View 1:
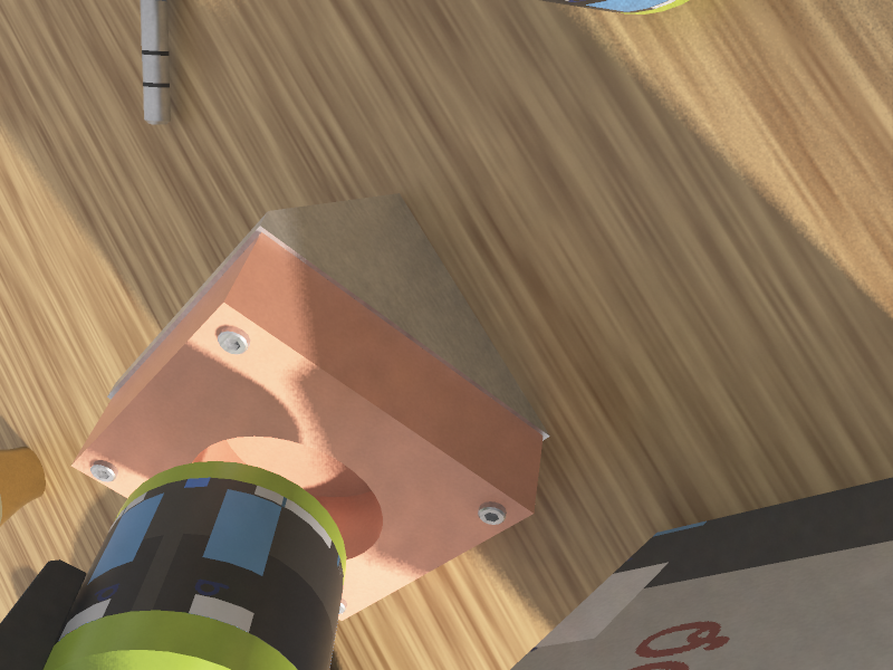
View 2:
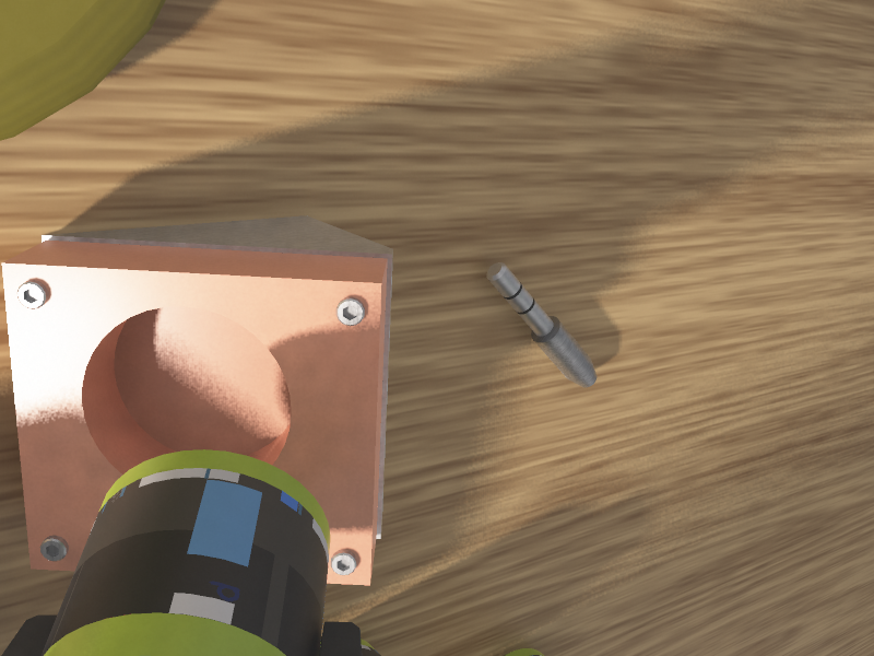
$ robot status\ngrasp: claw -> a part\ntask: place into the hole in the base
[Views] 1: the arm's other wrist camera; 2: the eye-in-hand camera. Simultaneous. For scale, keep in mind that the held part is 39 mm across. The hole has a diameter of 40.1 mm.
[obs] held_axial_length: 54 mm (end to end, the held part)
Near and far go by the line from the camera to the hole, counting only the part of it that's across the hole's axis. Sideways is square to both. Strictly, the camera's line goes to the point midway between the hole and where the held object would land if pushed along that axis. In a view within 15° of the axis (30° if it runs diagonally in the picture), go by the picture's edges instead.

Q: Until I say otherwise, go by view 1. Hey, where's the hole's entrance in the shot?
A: (285, 504)
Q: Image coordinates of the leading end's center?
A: (233, 546)
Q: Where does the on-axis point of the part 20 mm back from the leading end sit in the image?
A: (203, 637)
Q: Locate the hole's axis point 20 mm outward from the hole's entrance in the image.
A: (253, 590)
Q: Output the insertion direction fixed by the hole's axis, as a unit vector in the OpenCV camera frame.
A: [0.17, -0.66, 0.73]
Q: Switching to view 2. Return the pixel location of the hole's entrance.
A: (186, 406)
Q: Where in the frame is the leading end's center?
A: (218, 527)
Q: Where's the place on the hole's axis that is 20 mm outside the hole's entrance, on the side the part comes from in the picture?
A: (155, 452)
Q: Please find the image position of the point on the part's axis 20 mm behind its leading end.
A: (195, 623)
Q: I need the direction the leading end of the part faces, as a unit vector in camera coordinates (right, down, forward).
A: [-0.02, -0.55, 0.83]
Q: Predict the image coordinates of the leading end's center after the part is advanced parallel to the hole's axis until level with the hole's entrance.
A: (244, 469)
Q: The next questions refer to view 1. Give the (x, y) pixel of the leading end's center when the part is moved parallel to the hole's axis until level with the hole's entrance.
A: (273, 449)
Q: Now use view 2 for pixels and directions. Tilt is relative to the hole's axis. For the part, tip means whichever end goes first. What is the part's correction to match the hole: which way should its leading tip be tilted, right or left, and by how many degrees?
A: Right, 9 degrees
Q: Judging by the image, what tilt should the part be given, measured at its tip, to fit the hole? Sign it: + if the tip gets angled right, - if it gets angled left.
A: 9°
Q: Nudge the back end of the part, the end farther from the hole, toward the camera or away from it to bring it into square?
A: Toward the camera
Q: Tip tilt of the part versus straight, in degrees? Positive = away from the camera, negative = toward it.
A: -13°
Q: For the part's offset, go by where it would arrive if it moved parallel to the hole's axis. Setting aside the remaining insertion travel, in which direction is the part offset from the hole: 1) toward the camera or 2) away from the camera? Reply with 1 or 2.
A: 2
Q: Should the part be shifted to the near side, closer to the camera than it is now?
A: Yes
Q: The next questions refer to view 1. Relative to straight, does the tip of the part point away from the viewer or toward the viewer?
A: away
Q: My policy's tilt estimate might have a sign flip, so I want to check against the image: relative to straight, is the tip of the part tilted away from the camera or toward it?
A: The tip is tilted away from the camera.
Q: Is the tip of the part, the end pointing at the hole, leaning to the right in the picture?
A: No
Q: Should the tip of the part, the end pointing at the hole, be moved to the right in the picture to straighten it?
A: Yes
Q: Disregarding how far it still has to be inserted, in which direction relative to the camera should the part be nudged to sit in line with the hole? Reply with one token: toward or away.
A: away
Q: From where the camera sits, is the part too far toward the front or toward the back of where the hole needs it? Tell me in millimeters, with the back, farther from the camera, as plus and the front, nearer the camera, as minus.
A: -16 mm
